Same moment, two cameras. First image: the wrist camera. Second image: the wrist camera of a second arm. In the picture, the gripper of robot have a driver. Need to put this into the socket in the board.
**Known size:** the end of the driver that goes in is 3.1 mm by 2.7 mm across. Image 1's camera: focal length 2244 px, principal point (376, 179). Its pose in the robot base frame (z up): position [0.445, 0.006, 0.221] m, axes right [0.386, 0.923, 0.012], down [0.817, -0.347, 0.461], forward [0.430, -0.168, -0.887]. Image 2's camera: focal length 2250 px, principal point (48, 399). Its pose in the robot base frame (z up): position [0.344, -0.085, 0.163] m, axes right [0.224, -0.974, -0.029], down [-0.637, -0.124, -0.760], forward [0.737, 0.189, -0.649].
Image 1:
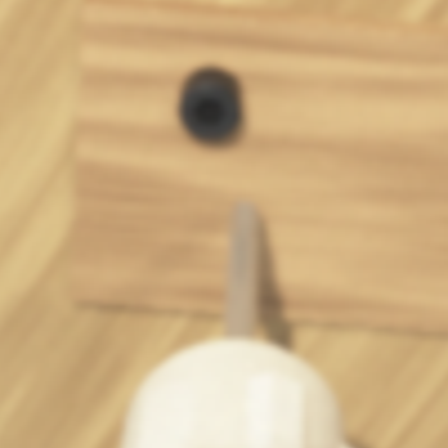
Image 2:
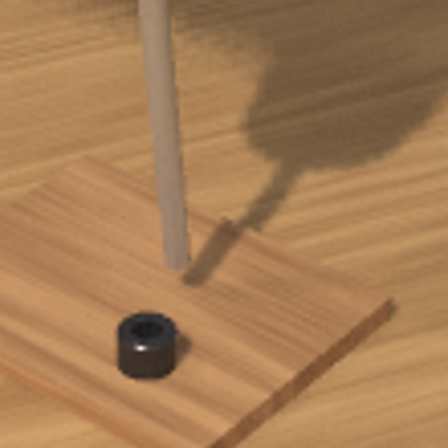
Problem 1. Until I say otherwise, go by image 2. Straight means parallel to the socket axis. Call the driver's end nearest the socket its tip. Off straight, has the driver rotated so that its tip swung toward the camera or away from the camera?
Away from the camera

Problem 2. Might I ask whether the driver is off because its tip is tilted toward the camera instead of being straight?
No

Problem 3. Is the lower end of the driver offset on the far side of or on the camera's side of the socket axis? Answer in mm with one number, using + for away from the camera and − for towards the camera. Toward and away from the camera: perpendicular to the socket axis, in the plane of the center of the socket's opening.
+11.5

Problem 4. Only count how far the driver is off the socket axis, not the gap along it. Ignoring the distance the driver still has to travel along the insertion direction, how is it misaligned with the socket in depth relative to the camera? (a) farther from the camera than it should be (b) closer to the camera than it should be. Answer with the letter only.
a

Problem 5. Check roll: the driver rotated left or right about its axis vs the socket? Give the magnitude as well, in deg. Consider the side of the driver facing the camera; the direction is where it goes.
Unclear from this view: probably between 18° left and 19° right. A closer look or another angle would help.
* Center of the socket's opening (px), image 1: (209, 114)
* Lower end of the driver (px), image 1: (245, 211)
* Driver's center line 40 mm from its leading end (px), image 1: (237, 378)
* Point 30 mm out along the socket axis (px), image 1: (192, 254)
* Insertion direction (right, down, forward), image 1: [-0.01, -0.46, 0.89]
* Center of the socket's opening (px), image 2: (147, 328)
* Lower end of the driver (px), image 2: (178, 263)
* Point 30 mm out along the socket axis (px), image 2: (146, 98)
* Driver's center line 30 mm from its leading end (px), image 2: (157, 48)
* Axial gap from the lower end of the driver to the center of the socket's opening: 0.3 mm
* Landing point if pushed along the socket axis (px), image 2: (178, 265)
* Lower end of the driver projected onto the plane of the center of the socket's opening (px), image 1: (245, 210)
